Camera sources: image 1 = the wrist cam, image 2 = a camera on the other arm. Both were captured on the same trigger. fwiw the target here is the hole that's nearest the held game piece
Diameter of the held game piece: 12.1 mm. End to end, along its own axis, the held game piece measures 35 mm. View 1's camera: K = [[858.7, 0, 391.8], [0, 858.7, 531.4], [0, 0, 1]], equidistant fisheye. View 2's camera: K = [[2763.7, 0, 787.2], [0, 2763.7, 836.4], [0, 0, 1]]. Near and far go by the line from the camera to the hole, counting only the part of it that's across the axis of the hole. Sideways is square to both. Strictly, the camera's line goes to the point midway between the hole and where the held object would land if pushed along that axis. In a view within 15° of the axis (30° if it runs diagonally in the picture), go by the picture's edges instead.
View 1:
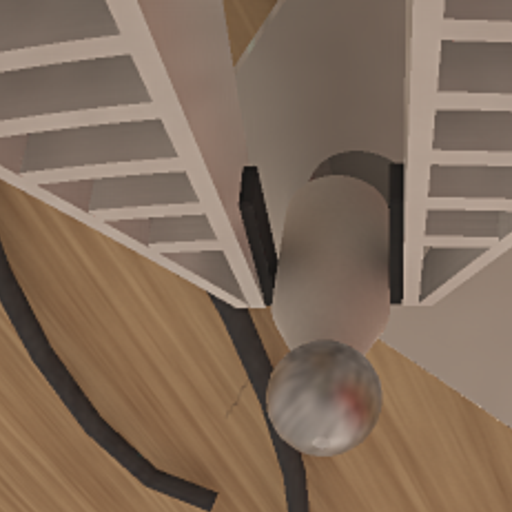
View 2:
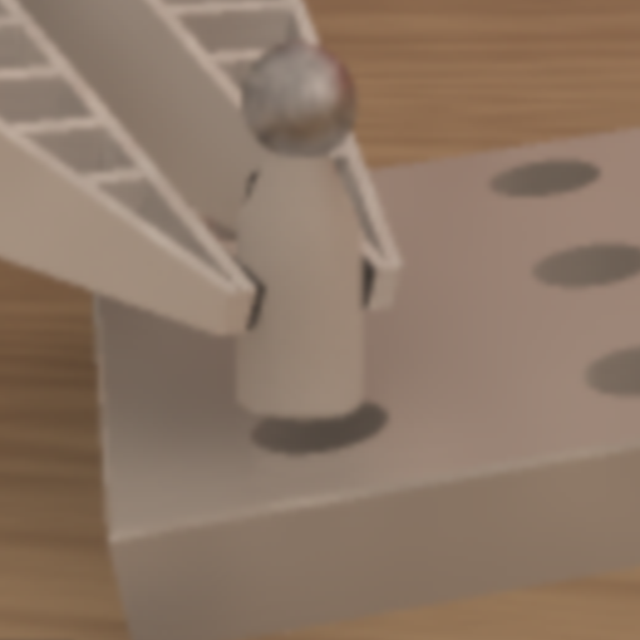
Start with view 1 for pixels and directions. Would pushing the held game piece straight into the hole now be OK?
Not yet. Swing the held game piece's tail end 12 deg left, pivoting on its leading end. Move the held game piece 2.0 mm right and 1.1 mm toward the camera. Then push it straight in.
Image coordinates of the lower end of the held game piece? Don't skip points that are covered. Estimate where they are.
(338, 215)
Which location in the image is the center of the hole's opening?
(363, 200)
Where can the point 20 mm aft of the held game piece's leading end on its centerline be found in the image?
(329, 330)
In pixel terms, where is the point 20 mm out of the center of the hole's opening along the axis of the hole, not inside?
(319, 301)
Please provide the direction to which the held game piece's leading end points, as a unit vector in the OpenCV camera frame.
[0.00, -0.83, 0.55]
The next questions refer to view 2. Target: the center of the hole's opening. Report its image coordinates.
(320, 426)
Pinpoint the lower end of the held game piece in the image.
(298, 403)
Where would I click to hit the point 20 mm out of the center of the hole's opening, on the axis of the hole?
(283, 233)
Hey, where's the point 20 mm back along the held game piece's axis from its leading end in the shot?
(299, 200)
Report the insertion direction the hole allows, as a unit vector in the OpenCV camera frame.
[0.09, 0.85, 0.52]
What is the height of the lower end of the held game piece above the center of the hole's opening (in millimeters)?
3.3
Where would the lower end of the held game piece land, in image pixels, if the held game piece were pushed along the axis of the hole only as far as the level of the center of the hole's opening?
(304, 434)
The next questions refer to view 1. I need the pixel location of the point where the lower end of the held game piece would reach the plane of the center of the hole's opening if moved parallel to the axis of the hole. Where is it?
(344, 201)
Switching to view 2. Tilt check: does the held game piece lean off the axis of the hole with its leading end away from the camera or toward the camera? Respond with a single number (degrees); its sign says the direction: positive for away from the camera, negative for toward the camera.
-5
